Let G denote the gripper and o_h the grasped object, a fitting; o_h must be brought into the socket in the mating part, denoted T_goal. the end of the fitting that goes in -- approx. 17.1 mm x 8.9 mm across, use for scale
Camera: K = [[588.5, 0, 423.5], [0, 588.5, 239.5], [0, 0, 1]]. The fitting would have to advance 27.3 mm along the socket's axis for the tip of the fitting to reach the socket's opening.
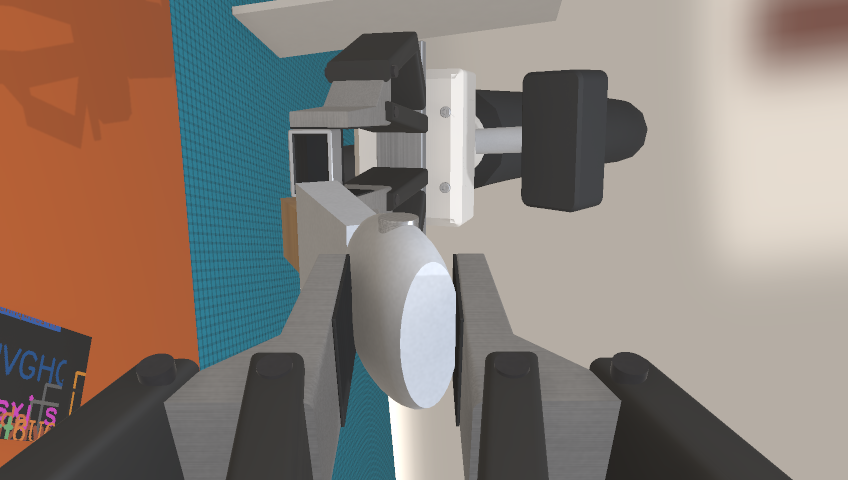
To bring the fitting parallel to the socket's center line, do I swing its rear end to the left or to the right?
left
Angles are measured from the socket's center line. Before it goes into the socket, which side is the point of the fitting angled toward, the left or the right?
It's angled toward the left.
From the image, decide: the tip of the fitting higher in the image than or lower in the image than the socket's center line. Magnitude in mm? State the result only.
lower, 15.4 mm
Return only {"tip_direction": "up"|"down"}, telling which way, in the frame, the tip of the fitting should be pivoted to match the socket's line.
{"tip_direction": "down"}
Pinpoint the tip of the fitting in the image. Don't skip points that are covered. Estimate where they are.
(296, 225)
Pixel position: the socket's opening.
(310, 164)
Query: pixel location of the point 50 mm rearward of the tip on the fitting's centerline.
(357, 276)
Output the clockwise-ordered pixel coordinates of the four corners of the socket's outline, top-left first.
(293, 135), (325, 135), (327, 192), (296, 192)
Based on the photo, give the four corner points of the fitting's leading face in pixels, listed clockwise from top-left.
(280, 199), (310, 196), (312, 250), (283, 254)
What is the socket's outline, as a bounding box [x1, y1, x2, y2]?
[293, 135, 327, 192]
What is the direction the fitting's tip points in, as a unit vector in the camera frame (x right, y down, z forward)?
[-0.45, -0.24, 0.86]
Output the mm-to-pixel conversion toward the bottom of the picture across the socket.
3.0
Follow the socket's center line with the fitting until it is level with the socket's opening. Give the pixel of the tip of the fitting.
(313, 210)
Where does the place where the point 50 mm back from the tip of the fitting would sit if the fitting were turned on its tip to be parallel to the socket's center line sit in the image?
(247, 270)
